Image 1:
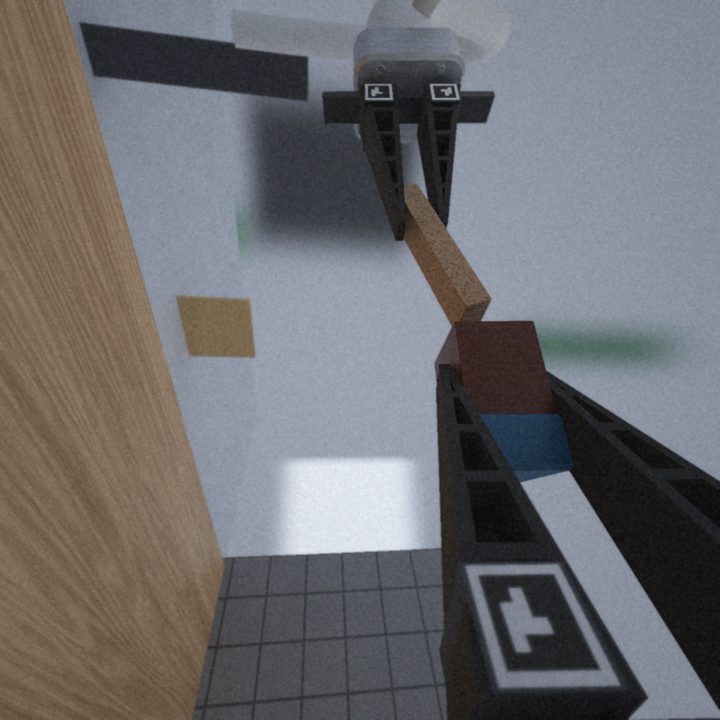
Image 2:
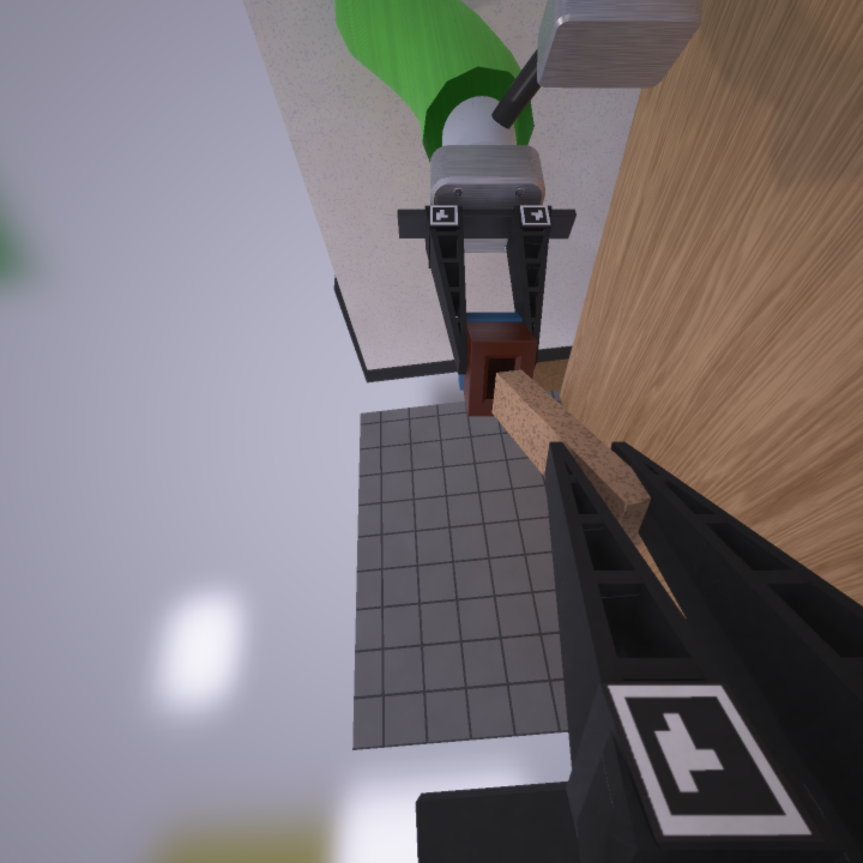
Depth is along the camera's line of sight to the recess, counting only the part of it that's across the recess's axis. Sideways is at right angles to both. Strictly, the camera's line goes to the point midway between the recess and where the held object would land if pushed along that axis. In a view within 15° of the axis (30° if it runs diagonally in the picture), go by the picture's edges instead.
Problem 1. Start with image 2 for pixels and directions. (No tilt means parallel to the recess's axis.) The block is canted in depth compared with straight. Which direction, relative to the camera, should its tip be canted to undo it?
Away from the camera

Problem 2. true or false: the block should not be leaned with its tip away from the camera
false

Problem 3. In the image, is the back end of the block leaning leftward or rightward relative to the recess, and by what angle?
Rightward, 13°

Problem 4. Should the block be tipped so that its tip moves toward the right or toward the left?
Its tip should move toward the right.

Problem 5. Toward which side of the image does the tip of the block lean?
Left
